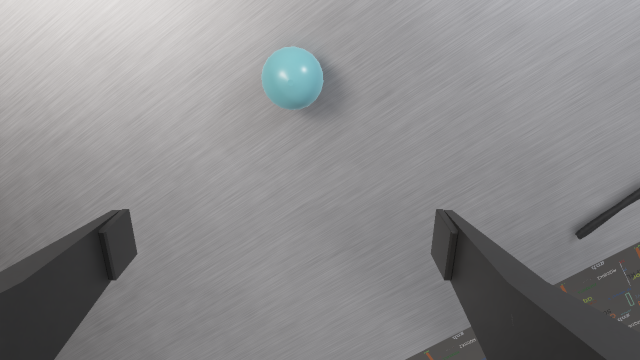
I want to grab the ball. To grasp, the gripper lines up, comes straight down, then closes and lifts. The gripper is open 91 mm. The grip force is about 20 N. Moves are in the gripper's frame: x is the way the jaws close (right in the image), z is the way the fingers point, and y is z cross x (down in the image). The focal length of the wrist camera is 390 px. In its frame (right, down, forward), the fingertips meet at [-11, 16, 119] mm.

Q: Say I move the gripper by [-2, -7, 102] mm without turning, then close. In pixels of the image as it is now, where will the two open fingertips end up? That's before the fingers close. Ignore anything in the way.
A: [210, 130] and [377, 131]

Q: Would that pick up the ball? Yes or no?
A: No
